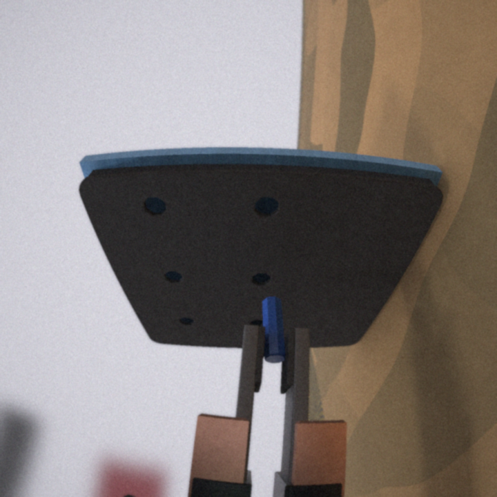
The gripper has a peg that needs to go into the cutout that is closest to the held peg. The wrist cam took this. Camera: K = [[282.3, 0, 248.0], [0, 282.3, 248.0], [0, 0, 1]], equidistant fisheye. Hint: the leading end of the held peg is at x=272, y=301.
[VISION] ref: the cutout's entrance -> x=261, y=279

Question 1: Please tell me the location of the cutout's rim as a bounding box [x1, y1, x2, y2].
[252, 273, 270, 285]
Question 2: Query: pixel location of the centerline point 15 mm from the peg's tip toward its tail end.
x=273, y=331
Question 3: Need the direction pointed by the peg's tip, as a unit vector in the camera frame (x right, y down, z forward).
[0.01, -0.66, 0.75]
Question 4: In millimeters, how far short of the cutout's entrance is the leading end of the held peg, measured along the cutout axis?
12.2 mm
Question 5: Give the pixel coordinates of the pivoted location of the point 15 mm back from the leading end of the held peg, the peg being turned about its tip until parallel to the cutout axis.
x=273, y=332
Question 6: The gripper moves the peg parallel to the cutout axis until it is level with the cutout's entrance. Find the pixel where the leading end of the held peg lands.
x=270, y=279
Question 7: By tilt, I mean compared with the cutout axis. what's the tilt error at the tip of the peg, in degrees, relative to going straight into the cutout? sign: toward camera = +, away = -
-4°
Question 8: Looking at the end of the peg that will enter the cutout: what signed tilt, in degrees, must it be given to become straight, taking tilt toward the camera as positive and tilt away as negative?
4°
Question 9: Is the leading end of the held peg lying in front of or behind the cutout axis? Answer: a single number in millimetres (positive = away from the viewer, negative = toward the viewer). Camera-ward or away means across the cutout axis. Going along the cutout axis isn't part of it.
-0.3
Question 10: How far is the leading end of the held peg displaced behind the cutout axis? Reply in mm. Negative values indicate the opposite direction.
-0.3
